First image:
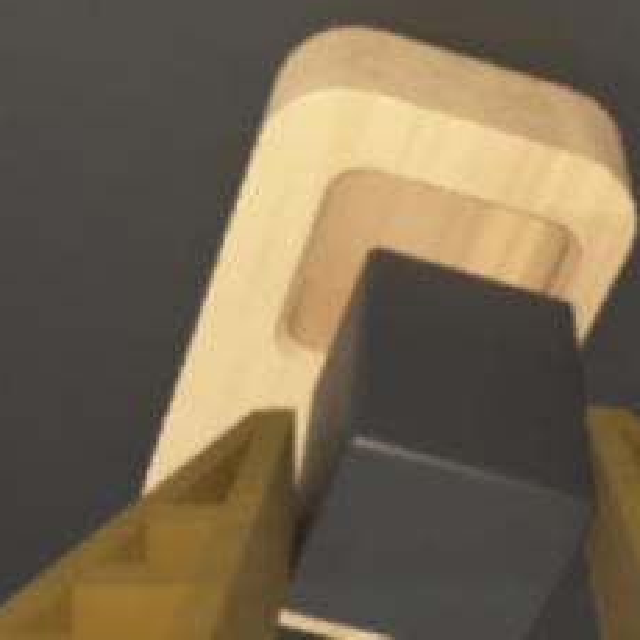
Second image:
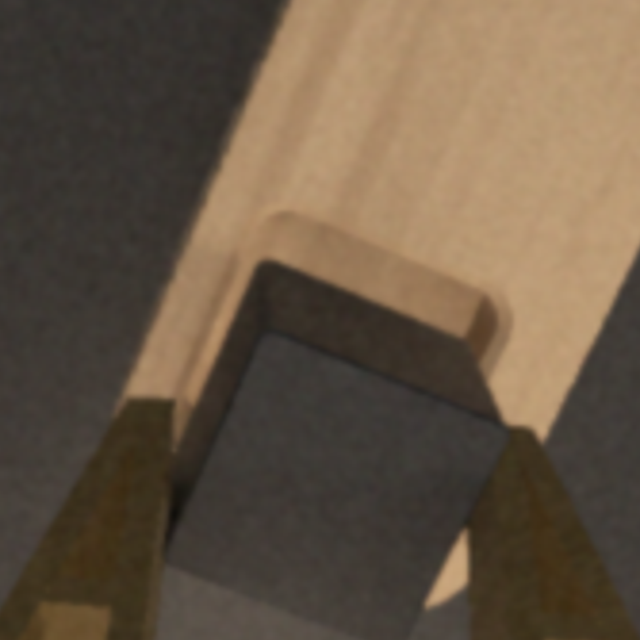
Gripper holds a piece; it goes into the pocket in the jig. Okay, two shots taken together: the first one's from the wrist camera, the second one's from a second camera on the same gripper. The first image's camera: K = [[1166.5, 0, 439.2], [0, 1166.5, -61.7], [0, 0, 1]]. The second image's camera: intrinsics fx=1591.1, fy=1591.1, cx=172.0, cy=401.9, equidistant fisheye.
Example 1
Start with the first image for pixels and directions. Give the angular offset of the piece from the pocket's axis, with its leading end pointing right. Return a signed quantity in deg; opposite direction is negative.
0

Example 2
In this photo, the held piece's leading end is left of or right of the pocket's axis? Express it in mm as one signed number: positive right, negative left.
2.3

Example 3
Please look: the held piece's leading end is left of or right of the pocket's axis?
Right

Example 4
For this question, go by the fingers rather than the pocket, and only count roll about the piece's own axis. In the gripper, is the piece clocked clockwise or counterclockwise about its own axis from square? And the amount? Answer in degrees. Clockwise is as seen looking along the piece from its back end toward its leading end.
Clockwise, 19 deg
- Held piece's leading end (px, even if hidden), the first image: (440, 351)
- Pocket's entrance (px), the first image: (424, 296)
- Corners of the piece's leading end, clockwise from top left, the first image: (373, 245), (574, 302), (501, 447), (313, 396)
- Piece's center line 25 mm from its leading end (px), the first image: (434, 534)
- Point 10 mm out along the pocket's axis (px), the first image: (420, 353)
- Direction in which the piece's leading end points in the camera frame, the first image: [0.03, -0.41, 0.91]
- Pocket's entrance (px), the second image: (338, 372)
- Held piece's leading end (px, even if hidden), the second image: (321, 401)
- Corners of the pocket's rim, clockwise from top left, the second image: (268, 202), (512, 305), (401, 530), (166, 437)
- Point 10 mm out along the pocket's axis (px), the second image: (343, 399)
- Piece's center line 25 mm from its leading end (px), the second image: (333, 485)
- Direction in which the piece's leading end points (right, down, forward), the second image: [0.05, -0.32, 0.95]
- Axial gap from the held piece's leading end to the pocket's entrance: 9.9 mm
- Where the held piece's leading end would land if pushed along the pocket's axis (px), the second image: (318, 374)
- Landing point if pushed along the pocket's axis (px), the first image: (442, 294)
